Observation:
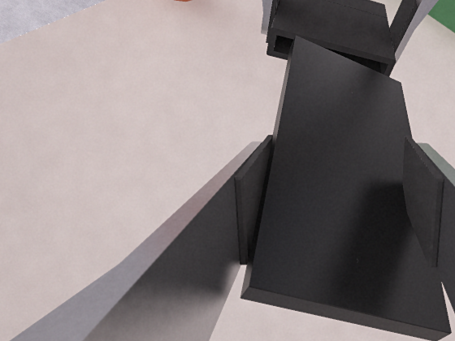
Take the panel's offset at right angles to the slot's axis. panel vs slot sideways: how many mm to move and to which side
6.6 mm, left

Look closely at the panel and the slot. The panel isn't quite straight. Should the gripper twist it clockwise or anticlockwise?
anticlockwise

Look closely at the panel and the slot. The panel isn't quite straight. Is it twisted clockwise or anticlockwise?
clockwise

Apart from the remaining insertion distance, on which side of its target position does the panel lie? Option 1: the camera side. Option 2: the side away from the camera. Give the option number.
1

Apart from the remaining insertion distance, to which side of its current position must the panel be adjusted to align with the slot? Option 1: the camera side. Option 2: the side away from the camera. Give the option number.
2

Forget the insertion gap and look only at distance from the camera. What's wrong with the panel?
Too close to the camera.

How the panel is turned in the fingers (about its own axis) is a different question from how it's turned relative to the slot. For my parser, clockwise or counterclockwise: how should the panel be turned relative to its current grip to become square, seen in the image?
counterclockwise

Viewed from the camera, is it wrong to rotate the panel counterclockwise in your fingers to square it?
No

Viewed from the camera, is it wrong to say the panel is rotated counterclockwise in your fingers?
Yes
